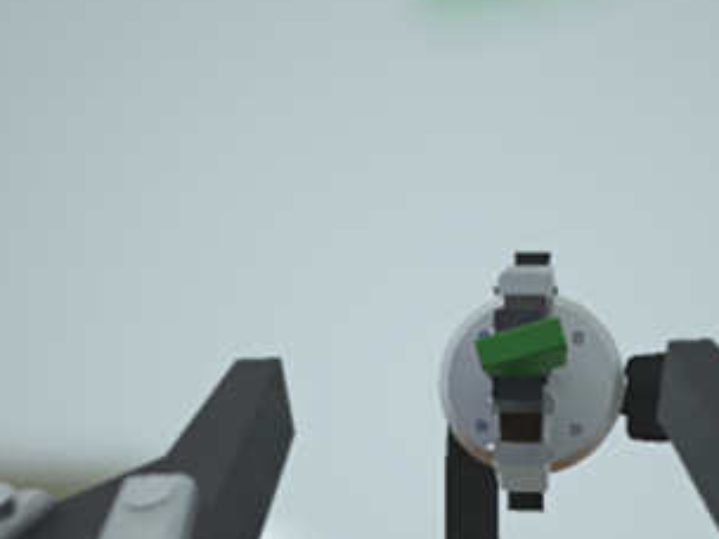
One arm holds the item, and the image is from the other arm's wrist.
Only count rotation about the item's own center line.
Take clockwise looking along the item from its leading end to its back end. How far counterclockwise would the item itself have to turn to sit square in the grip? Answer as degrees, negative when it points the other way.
-16.8

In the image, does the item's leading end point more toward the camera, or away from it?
toward
